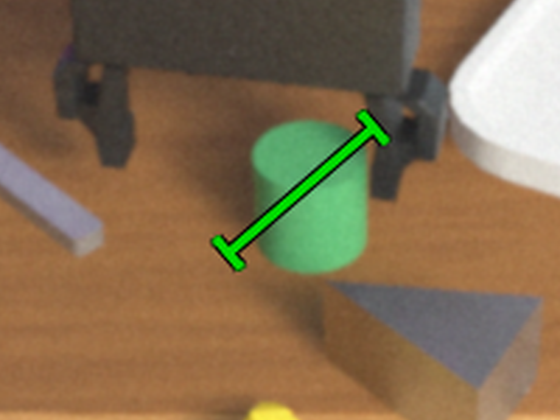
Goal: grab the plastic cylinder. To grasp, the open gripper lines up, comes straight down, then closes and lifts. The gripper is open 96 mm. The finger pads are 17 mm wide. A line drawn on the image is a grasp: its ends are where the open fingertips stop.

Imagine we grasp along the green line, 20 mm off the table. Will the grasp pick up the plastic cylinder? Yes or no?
Yes
